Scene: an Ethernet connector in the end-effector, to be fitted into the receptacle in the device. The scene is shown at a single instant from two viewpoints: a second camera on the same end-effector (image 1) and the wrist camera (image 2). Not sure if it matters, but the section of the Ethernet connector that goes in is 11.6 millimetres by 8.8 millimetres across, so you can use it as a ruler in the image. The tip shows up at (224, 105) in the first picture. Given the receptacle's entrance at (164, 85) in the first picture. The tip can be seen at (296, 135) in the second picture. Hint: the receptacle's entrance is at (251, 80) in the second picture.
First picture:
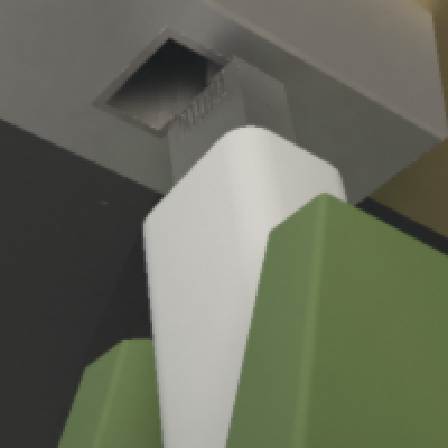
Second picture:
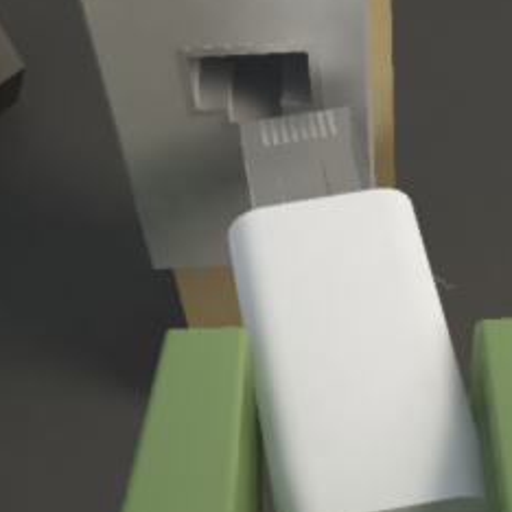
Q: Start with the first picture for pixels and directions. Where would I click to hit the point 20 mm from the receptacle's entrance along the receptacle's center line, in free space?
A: (160, 233)
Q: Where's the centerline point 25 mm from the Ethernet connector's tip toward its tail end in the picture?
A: (253, 276)
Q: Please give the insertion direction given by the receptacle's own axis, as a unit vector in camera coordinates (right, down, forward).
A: [-0.01, -0.83, 0.56]
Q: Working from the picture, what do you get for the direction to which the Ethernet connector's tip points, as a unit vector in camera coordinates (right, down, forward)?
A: [-0.11, -0.74, 0.66]
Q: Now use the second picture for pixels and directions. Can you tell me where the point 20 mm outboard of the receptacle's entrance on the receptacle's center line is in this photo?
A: (245, 228)
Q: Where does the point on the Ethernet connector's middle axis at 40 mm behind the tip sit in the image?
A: (370, 459)
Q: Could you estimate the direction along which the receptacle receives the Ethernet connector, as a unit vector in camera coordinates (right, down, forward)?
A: [-0.01, -0.83, 0.56]
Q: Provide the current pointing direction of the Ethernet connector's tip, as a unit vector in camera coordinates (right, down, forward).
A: [-0.18, -0.81, 0.56]
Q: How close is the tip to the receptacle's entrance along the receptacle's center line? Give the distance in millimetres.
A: 3.4 mm
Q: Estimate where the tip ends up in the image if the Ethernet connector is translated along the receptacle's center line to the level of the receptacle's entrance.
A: (296, 112)
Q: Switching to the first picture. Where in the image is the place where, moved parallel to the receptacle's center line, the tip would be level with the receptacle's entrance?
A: (224, 82)
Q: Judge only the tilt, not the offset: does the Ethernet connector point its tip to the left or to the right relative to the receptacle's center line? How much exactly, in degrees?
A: Left, 5.5 degrees
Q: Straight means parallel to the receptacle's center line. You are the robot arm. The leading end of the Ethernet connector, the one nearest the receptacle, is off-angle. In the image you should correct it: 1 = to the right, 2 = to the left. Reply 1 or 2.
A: 1
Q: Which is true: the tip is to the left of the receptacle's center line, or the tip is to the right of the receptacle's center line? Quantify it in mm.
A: Right, 6.5 mm
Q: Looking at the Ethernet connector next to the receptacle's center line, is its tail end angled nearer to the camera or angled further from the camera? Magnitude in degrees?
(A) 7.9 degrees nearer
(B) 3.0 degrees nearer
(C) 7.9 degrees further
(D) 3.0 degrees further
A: A
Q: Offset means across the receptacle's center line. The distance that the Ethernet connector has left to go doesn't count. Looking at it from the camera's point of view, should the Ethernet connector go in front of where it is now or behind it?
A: behind
